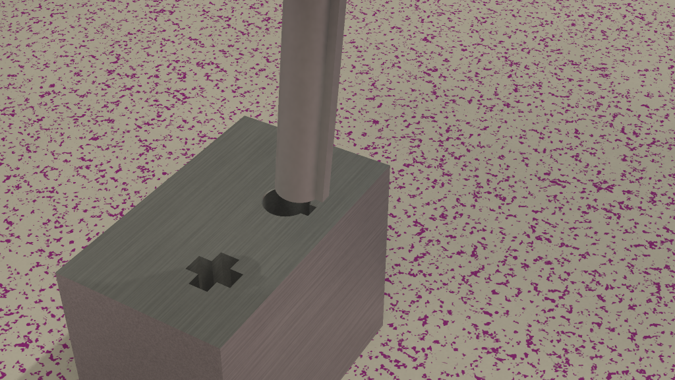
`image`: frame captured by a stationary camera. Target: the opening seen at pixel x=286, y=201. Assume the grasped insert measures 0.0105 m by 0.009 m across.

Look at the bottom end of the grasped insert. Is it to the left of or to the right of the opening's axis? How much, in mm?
right, 3 mm

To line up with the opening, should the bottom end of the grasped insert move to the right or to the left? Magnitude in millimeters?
left, 3 mm

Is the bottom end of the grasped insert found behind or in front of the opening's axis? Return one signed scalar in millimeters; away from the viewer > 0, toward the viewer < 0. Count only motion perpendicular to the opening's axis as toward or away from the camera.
-19

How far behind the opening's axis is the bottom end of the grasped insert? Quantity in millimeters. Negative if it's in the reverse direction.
-19

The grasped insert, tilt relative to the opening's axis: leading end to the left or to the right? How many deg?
left, 4°

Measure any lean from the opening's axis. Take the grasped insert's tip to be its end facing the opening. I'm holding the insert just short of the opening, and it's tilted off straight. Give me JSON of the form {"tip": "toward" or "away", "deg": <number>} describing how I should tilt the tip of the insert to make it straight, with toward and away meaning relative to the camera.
{"tip": "toward", "deg": 3}

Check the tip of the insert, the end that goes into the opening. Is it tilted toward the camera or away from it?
Away from it

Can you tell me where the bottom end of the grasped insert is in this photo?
x=298, y=187

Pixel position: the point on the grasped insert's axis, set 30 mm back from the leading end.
x=307, y=51

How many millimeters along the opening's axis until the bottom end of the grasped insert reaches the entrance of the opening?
18 mm

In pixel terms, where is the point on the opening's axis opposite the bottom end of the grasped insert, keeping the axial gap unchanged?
x=283, y=131

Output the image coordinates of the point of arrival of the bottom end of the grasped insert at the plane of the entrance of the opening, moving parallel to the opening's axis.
x=300, y=258

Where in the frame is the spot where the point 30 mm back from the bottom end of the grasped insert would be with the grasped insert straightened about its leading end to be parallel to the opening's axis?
x=295, y=46
